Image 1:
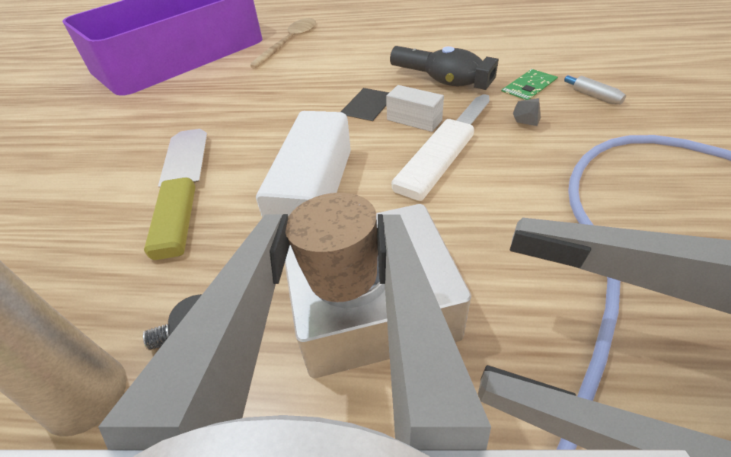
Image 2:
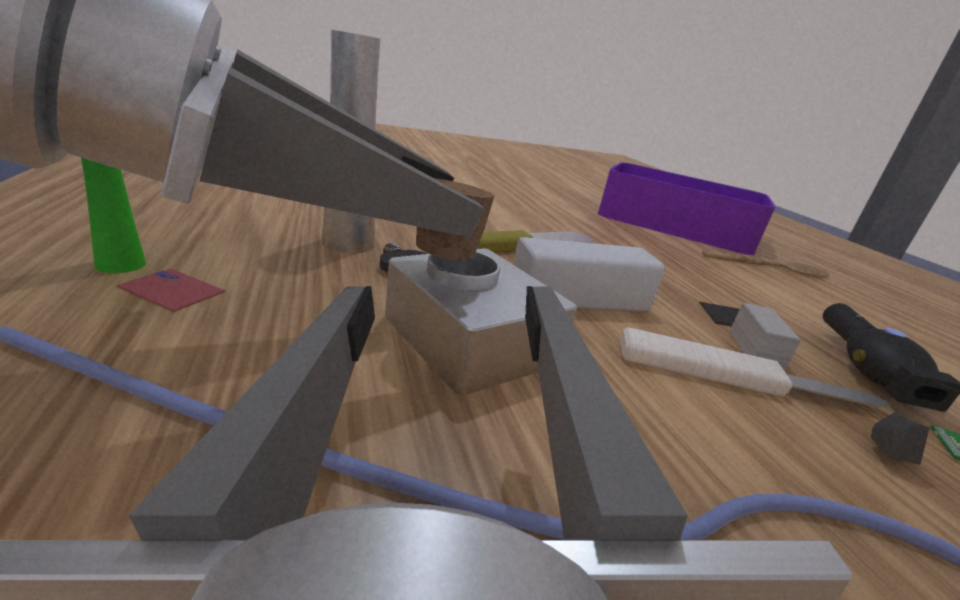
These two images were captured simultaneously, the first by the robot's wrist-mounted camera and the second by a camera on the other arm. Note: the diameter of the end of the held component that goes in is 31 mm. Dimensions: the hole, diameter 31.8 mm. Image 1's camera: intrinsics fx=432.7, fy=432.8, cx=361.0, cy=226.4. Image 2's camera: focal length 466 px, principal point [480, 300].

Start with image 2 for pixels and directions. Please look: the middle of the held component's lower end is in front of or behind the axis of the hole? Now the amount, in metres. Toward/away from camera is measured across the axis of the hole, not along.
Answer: In front, 0.0020 m
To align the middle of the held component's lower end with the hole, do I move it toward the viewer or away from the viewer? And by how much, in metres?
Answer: Away, 0.0020 m
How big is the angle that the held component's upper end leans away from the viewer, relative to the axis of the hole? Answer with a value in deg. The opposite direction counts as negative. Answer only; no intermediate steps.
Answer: 5
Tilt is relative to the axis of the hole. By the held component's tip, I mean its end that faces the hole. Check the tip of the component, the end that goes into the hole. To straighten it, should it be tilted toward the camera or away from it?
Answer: Away from it
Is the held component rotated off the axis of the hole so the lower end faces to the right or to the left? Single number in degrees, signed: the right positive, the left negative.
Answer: -4
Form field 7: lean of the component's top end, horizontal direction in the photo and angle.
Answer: Right, 4°
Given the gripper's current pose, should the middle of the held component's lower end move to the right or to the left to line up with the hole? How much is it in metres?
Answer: Right, 0.0096 m
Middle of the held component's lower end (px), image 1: [342, 275]
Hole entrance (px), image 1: [348, 264]
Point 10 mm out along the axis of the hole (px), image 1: [346, 249]
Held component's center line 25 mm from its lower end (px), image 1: [332, 227]
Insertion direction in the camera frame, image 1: [0.07, 0.70, 0.71]
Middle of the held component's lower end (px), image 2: [445, 249]
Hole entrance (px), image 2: [464, 261]
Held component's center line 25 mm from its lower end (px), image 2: [456, 195]
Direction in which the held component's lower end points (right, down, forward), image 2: [-0.22, 0.91, 0.35]
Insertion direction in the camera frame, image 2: [-0.16, 0.88, 0.44]
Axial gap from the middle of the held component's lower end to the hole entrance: 0.0052 m
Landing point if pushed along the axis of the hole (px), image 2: [443, 260]
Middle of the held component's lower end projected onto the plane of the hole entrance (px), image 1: [344, 283]
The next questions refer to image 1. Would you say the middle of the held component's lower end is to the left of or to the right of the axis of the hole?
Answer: Left
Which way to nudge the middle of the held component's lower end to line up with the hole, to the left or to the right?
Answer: Right
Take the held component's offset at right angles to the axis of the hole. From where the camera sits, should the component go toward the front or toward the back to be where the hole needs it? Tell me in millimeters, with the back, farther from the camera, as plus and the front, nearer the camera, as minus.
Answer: +9.3 mm
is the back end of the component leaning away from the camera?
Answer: yes
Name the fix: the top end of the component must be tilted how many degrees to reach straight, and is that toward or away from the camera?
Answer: 6 degrees toward the camera
